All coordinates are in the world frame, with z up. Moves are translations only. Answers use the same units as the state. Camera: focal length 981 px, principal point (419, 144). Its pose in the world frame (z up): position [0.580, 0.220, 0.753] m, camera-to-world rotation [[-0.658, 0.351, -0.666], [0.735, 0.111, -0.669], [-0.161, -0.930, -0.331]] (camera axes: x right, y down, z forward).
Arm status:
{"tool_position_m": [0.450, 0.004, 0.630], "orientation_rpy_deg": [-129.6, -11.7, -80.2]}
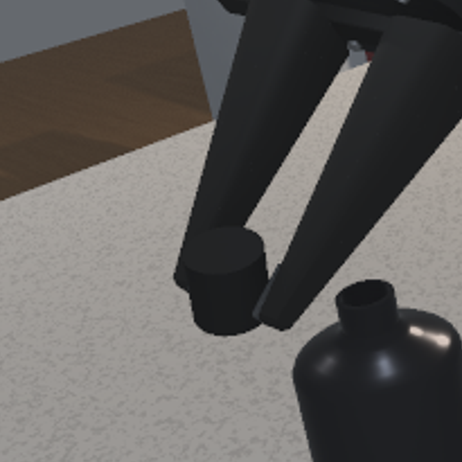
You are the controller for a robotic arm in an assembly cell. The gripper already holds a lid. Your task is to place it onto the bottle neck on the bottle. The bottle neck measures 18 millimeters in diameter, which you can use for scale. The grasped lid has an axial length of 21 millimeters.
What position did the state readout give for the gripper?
[0.450, 0.004, 0.630]
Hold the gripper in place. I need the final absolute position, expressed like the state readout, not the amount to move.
[0.450, 0.004, 0.630]
